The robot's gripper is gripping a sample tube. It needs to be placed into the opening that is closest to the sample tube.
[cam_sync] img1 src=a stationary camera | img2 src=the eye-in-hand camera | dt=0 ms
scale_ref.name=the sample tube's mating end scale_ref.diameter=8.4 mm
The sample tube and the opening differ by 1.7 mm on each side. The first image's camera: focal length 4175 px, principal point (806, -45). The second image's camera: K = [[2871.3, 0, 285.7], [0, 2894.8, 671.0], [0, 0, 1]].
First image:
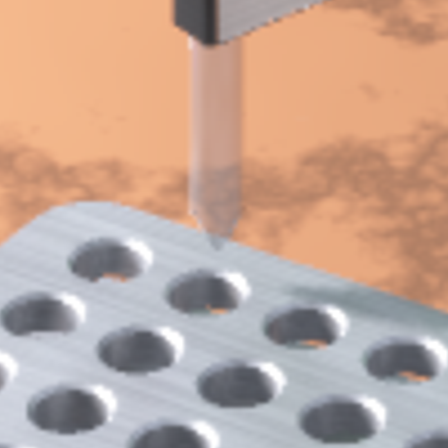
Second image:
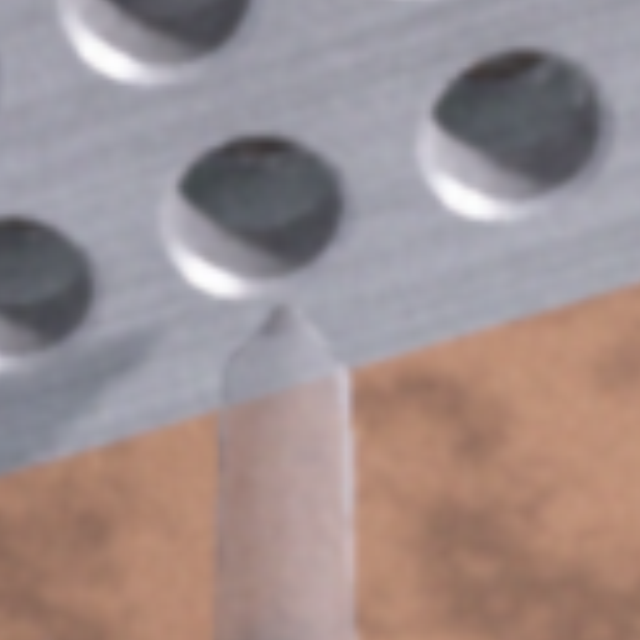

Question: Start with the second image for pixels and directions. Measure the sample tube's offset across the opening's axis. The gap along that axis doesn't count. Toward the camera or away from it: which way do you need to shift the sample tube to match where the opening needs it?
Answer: Toward
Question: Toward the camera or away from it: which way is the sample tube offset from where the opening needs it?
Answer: Away
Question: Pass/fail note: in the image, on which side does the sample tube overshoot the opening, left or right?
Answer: Right
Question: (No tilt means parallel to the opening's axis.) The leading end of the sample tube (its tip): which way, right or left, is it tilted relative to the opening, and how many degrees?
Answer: Right, 3°
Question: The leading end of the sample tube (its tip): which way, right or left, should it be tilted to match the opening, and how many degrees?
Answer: Left, 3°
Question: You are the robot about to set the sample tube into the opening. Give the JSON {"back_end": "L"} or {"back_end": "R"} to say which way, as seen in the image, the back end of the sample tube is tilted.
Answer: {"back_end": "L"}
